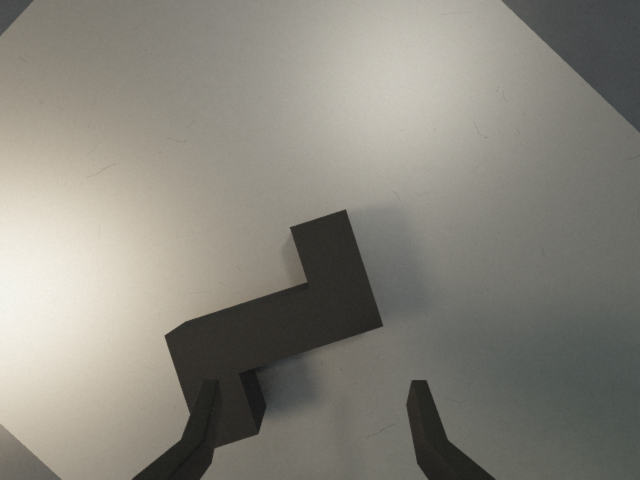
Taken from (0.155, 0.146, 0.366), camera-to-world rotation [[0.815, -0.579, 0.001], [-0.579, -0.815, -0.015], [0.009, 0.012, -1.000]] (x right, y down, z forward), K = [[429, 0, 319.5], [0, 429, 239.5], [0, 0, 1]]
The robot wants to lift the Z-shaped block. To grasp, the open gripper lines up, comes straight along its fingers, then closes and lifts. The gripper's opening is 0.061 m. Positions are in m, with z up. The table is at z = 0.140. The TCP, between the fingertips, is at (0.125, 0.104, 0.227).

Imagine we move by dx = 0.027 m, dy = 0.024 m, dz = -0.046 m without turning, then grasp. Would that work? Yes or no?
No
